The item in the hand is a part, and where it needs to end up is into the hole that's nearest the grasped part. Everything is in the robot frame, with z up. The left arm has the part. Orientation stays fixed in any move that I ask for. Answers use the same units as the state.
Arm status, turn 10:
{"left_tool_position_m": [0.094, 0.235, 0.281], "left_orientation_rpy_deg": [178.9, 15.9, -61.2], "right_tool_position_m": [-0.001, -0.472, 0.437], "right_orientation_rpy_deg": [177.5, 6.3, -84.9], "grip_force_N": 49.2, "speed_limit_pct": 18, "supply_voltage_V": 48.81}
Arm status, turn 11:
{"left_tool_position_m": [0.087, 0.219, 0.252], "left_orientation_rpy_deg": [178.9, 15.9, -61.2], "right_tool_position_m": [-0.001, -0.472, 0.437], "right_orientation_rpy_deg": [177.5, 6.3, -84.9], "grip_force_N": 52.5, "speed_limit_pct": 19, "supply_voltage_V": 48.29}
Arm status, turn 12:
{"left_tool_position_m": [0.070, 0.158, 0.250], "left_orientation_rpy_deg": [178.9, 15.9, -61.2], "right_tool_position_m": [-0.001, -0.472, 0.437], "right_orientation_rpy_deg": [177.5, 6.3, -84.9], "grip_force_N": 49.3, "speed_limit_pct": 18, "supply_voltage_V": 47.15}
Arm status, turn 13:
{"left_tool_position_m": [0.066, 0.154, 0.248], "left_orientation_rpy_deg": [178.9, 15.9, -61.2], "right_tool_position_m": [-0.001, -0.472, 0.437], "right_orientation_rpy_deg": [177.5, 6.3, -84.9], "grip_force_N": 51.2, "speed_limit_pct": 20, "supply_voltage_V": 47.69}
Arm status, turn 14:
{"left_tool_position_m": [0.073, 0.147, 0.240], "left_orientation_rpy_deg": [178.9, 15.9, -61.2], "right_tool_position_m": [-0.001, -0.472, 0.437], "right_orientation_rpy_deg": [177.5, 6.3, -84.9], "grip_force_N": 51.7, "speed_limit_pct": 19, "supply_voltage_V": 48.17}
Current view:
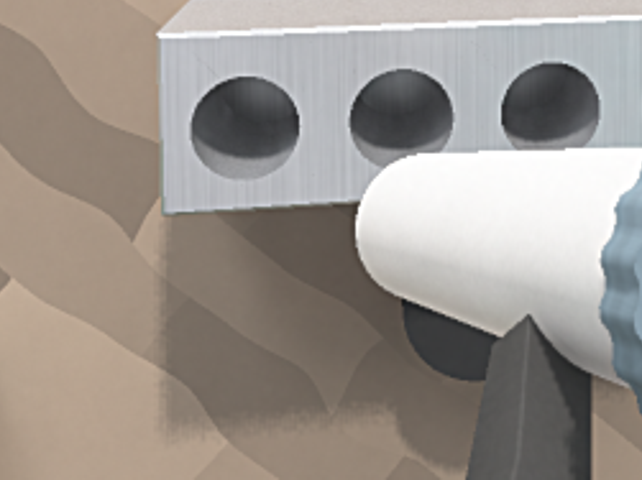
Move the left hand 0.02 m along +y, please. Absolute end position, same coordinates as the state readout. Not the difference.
[0.073, 0.167, 0.240]
